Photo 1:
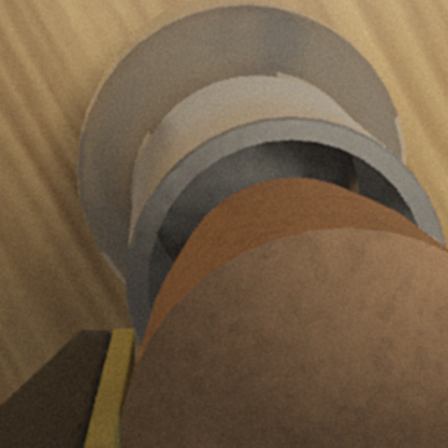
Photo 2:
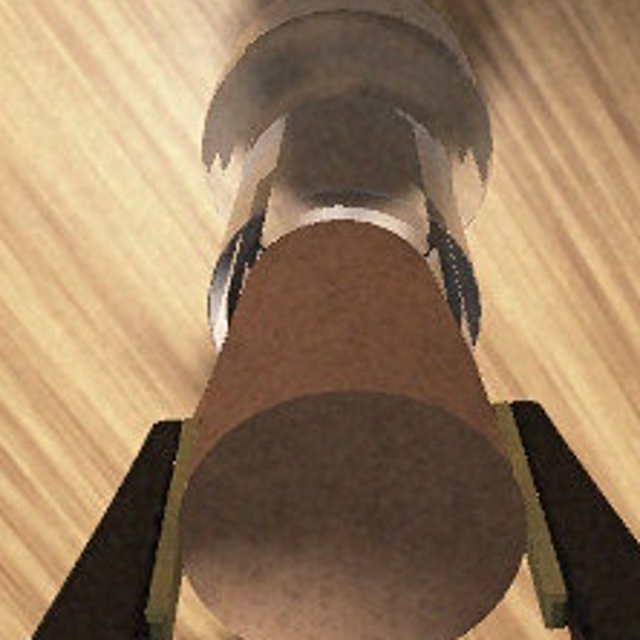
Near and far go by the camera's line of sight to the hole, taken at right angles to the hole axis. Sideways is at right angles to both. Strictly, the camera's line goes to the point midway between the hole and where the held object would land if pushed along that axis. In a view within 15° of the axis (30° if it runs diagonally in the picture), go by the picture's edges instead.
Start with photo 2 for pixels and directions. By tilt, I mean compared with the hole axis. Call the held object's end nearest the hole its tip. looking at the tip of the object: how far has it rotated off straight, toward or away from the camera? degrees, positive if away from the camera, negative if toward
-2°

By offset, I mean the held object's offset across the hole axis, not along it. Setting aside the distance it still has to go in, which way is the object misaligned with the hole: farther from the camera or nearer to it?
Nearer

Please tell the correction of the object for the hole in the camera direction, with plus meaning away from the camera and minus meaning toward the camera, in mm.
+2 mm

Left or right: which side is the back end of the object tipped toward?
Right

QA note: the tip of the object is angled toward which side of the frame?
Left

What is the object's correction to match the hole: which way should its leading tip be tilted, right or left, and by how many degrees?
Right, 2 degrees
